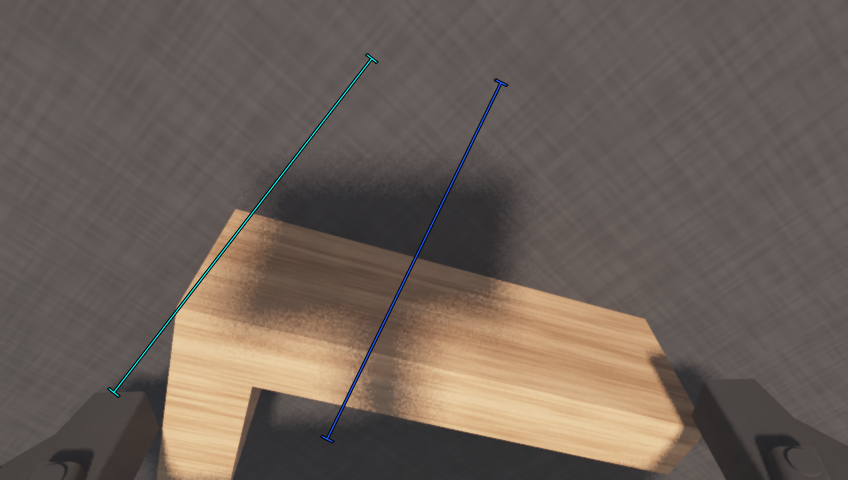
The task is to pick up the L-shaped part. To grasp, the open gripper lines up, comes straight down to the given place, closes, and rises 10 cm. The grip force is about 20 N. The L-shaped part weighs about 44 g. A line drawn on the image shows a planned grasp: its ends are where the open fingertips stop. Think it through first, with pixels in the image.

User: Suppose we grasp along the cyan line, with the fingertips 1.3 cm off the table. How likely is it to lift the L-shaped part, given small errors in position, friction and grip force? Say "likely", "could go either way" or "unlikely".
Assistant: Open fingertips: (113, 392) and (371, 58)
Way in: clear.
The fingers overlap it by 2.2 cm from their tips.
They meet a corner or a slope.
That's too steep for friction to hold.
Answer: unlikely
